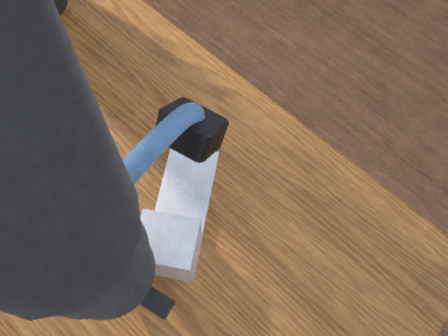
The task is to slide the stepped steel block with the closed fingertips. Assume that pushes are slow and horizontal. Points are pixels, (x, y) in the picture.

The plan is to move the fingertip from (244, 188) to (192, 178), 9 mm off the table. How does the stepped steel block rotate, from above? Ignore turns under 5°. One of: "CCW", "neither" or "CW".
CCW
